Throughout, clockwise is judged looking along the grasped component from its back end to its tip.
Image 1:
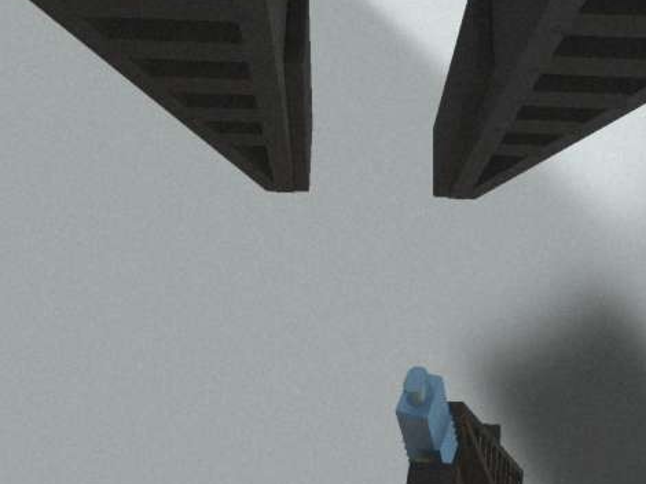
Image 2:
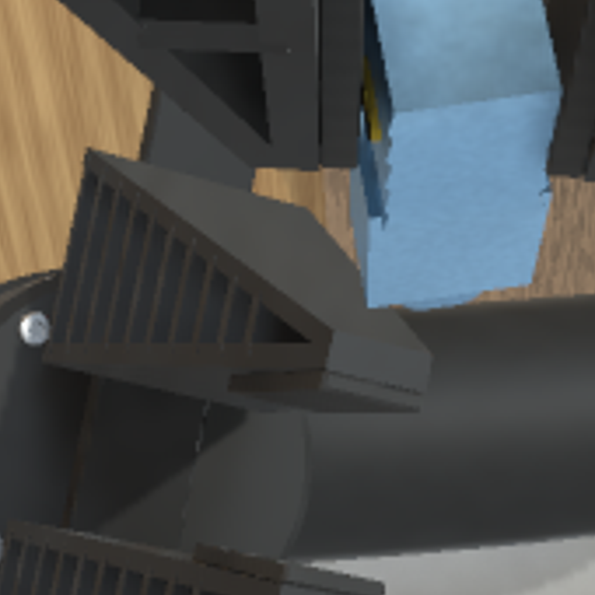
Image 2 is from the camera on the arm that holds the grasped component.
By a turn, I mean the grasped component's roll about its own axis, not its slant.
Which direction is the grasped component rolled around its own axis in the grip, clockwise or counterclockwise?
Counterclockwise
